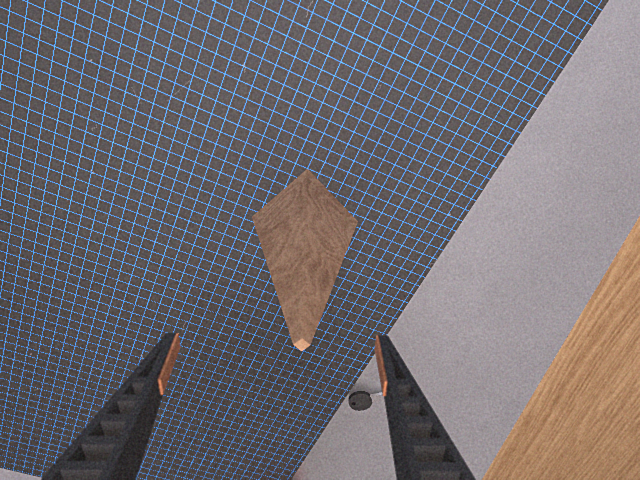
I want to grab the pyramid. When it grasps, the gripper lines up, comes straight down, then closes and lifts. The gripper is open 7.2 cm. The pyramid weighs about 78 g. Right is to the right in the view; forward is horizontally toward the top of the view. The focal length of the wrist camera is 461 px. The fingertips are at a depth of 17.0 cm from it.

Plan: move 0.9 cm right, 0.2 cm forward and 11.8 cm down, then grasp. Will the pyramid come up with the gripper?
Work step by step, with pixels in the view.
Open fingertips: [244, 203] and [366, 206]
Their height above the table: 3.8 cm
Way in: clear.
The fingers overlap it by 0.7 cm from their tips.
They meet a corner or a slope.
That's too steep for friction to hold.
Answer: No.
